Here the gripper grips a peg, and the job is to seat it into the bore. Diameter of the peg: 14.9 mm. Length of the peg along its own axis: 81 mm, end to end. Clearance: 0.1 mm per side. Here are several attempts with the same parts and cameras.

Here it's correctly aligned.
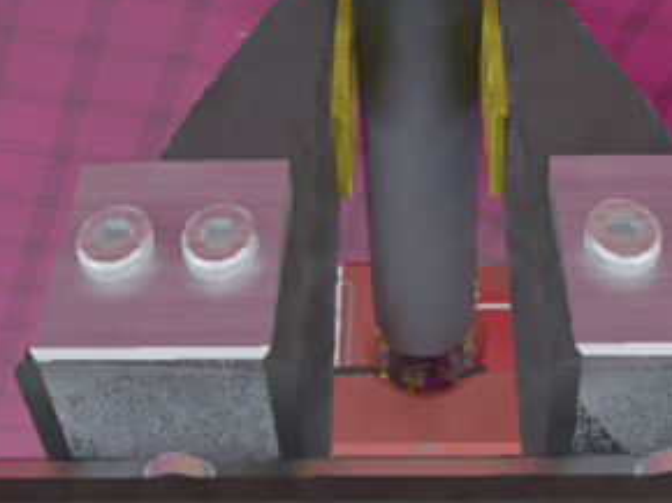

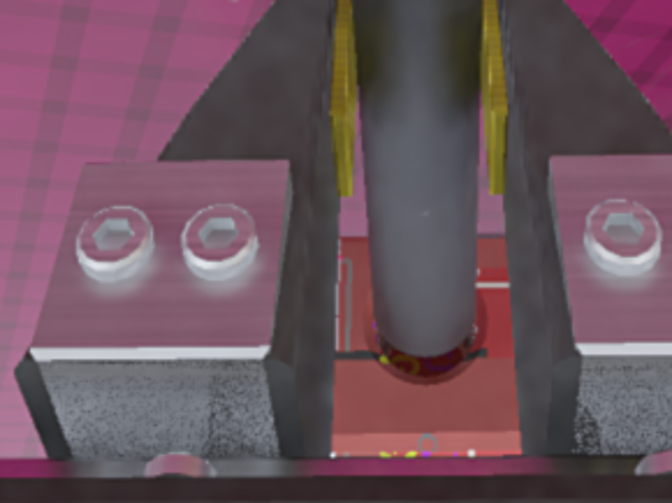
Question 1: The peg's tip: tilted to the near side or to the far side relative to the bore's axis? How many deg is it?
near side, 10°
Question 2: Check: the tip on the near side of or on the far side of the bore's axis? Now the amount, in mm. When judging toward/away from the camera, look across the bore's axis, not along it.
0.0 mm
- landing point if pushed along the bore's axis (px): [425, 319]
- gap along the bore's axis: 3.1 mm

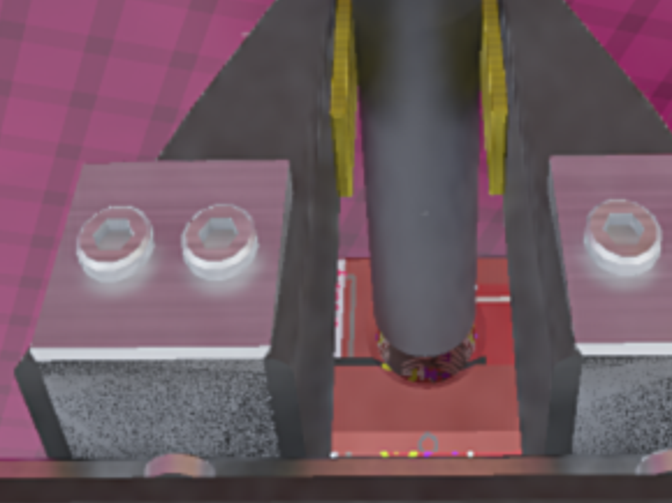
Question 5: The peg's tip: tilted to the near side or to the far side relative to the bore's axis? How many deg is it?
0°
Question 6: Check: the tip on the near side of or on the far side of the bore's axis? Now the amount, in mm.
near side, 3.0 mm
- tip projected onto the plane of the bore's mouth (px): [425, 348]
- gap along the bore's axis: 9.8 mm
